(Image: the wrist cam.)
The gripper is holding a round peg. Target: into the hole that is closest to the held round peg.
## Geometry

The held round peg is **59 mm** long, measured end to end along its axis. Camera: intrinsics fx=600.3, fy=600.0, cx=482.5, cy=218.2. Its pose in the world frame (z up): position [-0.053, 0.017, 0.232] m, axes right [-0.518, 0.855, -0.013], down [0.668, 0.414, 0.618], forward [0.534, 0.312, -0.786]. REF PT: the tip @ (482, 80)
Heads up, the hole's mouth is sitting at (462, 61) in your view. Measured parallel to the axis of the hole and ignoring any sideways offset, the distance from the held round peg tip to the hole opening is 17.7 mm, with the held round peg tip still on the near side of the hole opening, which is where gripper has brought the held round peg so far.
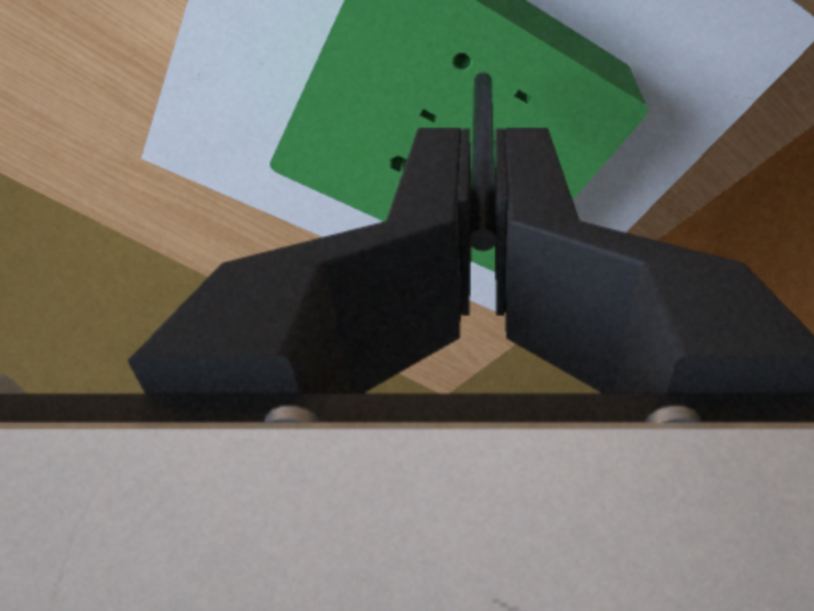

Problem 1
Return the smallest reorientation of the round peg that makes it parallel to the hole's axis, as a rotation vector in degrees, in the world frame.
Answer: [0, 1, 0]

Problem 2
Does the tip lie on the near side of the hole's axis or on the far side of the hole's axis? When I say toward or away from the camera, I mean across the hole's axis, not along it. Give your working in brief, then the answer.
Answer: Tip at (482, 80), hole at (462, 61)
Gap along the axis ≈ 17.7 mm
Pushed straight in, it lands at (483, 50)
Its miss has a component of 12.6 px to the near side
Scale that way ≈ 3.68 px/mm
Offset = 12.6 / 3.68 = 3.4 mm
Answer: Near side

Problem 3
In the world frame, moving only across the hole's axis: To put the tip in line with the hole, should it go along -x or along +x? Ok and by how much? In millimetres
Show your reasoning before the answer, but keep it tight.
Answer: Move right ≈ -5.4 mm, along [-0.46, 0.89, 0.00]
Move to the far side ≈ 3.4 mm, along [0.89, 0.46, 0.00]
x: -5.4 × -0.46 + 3.4 × 0.89 = 5.5 mm
Answer: +x, 5.5 mm

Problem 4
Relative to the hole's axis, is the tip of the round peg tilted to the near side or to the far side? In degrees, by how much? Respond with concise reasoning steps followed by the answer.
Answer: Tip at (482, 80)
50 mm back along its center line: (482, 205)
If it were straight, that would be at (479, 210)
The difference has a component of 5.3 px to the near side
At about 4.74 px/mm, that's 5.3 / 4.74 = 1.1 mm
Its rear end leans asin(1.1 / 50) = 1° that way, so its tip points to the far side
Answer: Far side, 1°

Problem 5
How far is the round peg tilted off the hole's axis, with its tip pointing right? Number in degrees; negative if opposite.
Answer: -1

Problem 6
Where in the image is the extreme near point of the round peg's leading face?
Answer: (483, 72)

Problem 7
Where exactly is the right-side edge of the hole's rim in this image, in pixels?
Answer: (470, 62)

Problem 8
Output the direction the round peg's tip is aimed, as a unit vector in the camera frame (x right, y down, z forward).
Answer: [0.00, -0.60, 0.80]

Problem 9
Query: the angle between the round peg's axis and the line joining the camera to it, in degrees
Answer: 24°
